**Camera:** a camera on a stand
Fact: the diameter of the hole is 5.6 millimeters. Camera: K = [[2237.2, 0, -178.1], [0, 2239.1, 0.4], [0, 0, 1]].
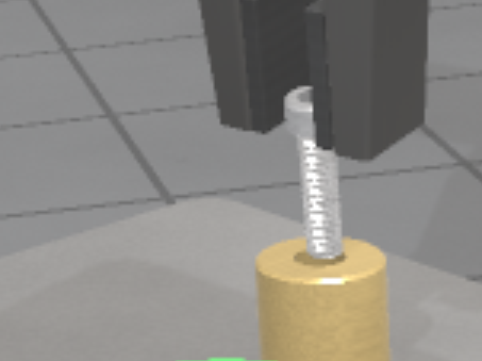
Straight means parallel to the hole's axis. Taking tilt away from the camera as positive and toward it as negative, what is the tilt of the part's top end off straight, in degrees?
-9°
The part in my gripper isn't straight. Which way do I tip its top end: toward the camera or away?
Away from the camera.
